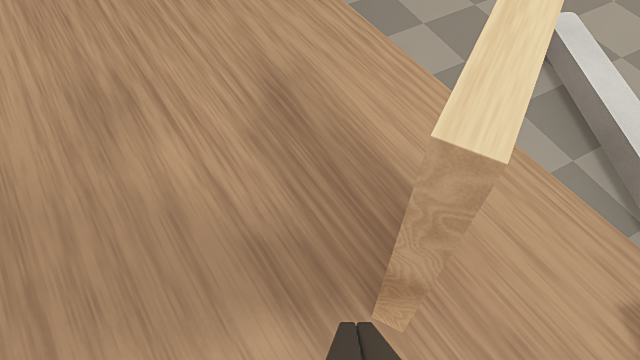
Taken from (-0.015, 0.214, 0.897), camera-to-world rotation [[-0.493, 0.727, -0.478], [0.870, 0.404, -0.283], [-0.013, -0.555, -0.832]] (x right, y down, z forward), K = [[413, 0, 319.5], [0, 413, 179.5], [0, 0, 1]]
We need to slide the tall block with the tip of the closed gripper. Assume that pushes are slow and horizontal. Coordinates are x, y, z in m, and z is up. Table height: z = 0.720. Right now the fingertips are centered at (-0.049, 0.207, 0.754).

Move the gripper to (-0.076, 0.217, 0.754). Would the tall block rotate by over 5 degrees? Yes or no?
Yes

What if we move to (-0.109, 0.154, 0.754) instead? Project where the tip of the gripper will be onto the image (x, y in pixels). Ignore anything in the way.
(309, 149)

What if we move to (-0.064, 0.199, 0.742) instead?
(352, 296)
